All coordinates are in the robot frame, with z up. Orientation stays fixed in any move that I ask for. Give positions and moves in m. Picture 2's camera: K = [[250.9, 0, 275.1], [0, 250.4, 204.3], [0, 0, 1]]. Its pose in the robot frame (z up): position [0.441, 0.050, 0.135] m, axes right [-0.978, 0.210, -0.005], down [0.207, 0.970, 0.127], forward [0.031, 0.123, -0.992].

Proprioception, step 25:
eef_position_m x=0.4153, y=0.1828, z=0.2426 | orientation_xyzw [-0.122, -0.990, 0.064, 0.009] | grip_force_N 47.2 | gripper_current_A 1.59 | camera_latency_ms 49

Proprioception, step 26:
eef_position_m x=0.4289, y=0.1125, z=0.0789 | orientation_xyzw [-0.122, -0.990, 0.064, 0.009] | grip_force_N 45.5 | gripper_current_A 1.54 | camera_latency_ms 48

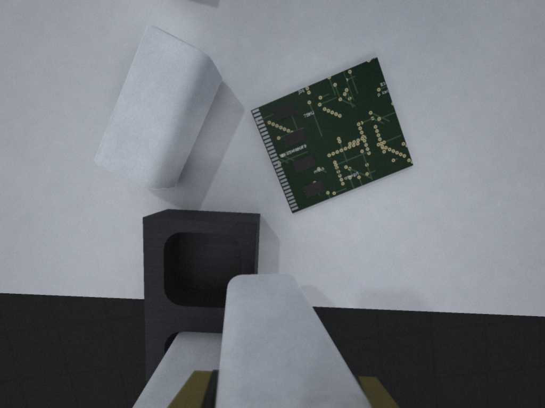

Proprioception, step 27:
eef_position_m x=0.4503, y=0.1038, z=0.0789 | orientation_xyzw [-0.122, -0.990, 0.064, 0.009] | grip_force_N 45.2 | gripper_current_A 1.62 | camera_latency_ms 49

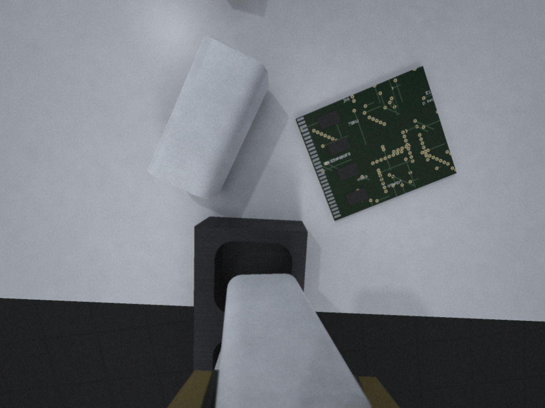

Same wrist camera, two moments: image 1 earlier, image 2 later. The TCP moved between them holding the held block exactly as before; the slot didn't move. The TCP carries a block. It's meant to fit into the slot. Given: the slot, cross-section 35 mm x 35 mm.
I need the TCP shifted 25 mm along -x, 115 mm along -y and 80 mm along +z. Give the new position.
x=0.4253, y=-0.0112, z=0.1589
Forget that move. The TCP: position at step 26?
x=0.4289, y=0.1125, z=0.0789
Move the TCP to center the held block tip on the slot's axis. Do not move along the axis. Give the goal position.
x=0.4536, y=0.0956, z=0.0789
